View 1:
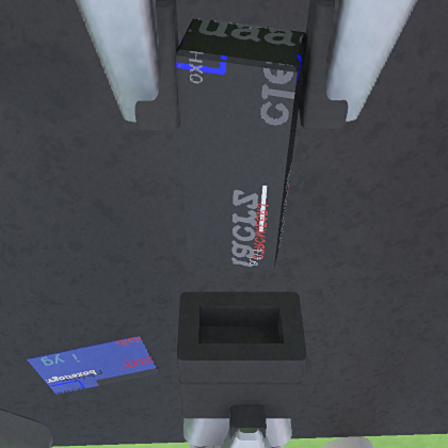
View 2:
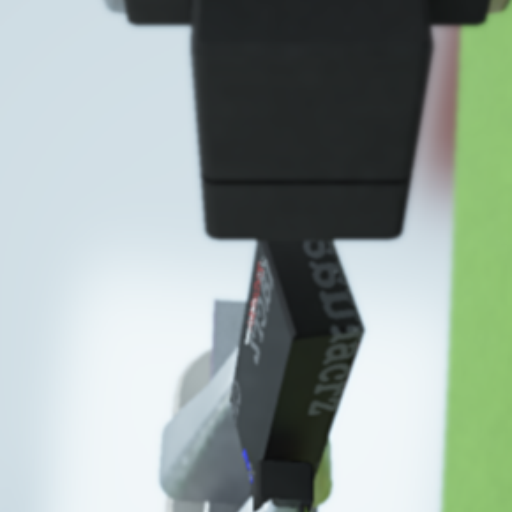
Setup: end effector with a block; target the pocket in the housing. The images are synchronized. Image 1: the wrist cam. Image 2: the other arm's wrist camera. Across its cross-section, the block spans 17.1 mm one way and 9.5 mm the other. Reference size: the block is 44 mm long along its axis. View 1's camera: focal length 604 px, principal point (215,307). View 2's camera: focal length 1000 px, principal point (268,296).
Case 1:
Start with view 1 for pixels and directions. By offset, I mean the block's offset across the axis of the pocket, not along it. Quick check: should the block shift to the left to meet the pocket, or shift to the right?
It should shift to the right.
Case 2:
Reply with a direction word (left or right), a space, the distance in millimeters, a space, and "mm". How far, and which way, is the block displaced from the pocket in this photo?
left 1.8 mm
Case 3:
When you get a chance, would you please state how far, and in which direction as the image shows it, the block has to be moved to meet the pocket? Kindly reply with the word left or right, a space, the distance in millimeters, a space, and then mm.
right 1.8 mm
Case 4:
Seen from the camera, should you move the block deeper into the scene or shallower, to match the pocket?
Shallower
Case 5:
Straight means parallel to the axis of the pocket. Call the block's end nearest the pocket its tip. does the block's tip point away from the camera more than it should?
yes
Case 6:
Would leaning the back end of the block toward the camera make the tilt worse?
Yes
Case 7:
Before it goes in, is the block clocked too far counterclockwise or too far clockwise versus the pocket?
clockwise
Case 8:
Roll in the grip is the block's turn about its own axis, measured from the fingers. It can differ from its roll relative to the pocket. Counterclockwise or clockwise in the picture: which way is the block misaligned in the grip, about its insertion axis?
clockwise
